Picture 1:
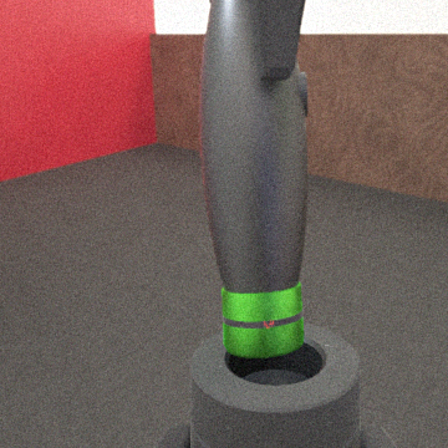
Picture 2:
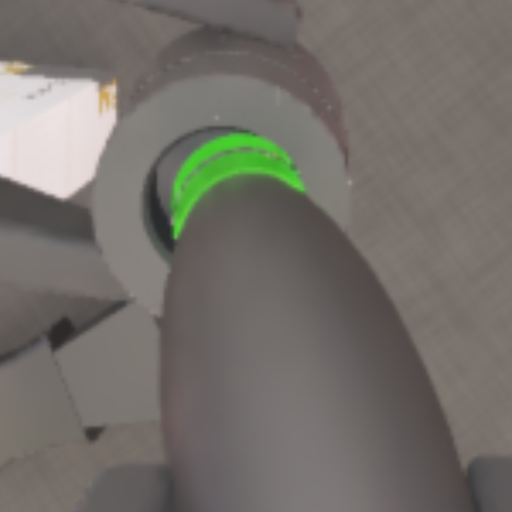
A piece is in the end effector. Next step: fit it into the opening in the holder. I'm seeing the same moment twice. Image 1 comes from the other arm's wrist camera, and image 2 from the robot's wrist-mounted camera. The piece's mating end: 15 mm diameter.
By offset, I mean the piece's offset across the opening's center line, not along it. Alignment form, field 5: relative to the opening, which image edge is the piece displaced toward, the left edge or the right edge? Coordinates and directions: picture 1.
Left edge
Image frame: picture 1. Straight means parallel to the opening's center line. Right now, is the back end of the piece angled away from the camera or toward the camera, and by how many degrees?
Away from the camera, 10 degrees
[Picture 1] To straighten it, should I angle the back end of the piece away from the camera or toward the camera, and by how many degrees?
Toward the camera, 10 degrees
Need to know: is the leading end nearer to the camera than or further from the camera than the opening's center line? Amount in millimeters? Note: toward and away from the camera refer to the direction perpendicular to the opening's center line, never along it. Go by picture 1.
further, 1.3 mm
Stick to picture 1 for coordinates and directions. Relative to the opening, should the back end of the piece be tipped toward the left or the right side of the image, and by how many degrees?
Toward the right side, 3 degrees
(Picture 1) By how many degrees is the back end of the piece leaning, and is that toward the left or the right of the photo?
3°, toward the left.
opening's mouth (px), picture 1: [275, 355]
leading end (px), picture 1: [264, 344]
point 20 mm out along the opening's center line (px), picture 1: [275, 246]
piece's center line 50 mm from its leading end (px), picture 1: [251, 85]
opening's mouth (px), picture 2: [221, 205]
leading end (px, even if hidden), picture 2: [236, 196]
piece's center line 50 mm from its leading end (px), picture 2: [317, 486]
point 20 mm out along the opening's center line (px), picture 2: [205, 292]
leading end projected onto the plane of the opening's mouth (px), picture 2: [237, 191]
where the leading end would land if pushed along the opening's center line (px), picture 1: [264, 351]
